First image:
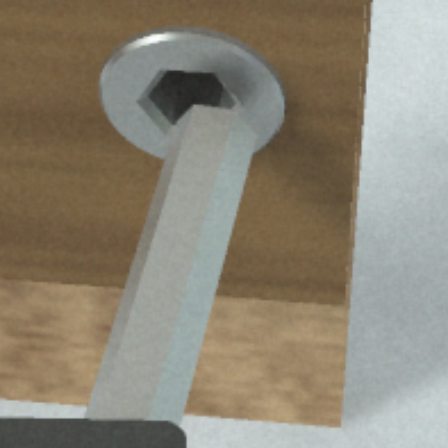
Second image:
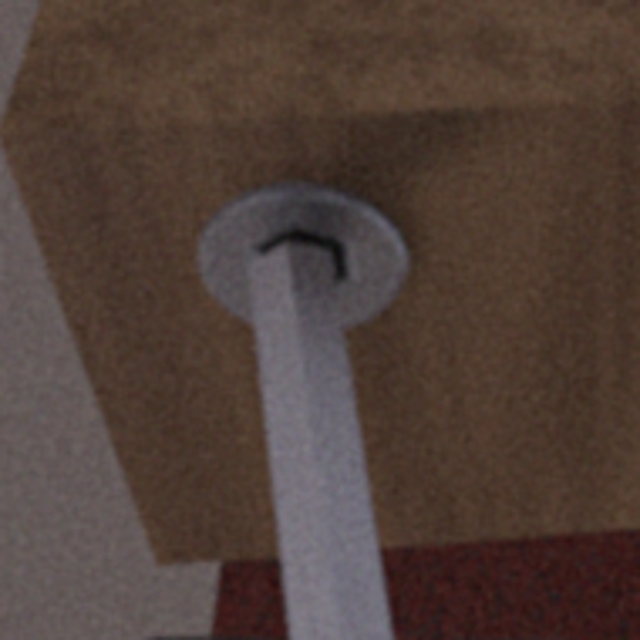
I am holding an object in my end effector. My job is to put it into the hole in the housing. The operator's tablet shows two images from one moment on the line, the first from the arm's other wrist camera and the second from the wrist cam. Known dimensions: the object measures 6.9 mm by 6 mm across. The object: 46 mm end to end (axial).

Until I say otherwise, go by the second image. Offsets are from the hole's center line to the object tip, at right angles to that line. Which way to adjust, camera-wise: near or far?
Far.

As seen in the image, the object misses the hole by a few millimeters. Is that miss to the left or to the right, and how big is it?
To the left, 0.9 mm

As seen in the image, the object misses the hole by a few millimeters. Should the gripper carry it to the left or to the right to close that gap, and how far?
To the right, 0.9 mm

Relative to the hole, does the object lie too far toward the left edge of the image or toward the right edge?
It lies too far toward the left edge.

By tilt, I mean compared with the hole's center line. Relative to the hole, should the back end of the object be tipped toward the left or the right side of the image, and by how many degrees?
Toward the left side, 10 degrees

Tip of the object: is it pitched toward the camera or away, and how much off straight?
Toward, 4°

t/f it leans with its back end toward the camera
false

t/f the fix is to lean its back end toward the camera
true
